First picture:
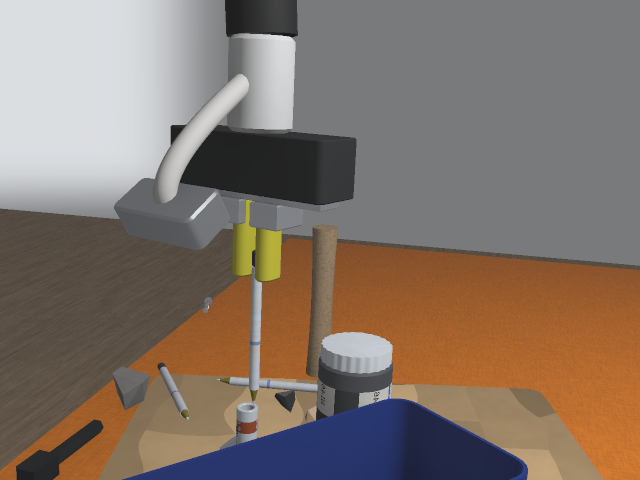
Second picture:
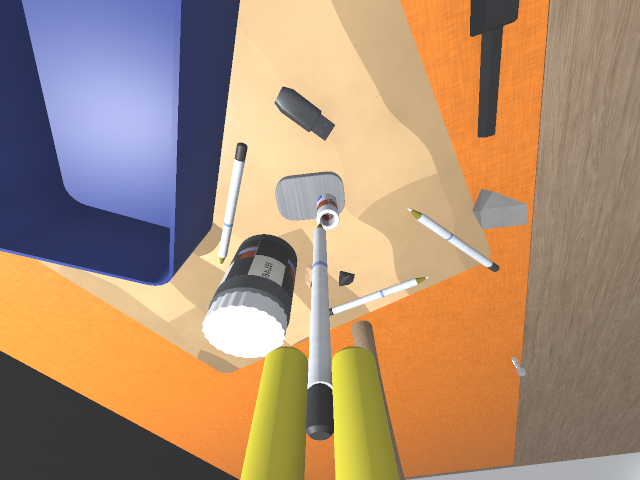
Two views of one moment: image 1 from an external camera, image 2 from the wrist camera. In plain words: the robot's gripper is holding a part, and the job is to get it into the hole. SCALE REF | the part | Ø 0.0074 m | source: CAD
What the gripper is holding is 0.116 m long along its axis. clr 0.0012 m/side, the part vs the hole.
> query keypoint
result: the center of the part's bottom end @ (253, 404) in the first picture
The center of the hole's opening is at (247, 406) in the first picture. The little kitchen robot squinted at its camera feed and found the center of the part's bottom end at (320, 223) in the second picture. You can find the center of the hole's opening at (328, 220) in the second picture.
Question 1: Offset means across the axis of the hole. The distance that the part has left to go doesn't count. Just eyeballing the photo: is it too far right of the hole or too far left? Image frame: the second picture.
It's too far left.

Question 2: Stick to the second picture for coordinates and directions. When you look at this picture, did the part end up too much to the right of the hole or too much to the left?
left

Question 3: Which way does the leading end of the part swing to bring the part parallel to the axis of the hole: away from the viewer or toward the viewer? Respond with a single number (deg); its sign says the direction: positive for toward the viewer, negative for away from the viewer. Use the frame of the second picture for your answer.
0

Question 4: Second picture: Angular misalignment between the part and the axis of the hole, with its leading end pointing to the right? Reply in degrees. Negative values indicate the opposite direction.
0

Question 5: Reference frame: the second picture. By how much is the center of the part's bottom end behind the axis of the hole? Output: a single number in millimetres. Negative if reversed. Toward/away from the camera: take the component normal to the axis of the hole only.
0.1

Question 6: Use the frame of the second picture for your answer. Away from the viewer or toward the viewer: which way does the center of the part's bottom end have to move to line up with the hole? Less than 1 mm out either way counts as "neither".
neither
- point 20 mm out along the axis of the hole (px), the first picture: (247, 381)
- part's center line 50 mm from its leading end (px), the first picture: (255, 340)
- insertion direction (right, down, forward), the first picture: [-0.04, 0.98, 0.22]
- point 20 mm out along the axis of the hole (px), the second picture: (329, 235)
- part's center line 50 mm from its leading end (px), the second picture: (320, 270)
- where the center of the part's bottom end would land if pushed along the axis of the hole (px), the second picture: (320, 220)
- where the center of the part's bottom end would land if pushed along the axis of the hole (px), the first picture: (253, 408)

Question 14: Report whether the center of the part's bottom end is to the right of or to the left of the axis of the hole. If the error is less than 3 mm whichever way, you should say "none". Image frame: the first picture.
right

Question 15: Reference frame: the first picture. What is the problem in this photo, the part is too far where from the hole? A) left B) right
B

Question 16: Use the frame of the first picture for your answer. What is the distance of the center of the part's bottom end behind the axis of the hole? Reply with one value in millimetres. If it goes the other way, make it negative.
-3.2

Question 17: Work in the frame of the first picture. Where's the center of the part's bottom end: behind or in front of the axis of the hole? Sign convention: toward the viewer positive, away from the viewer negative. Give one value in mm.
3.2
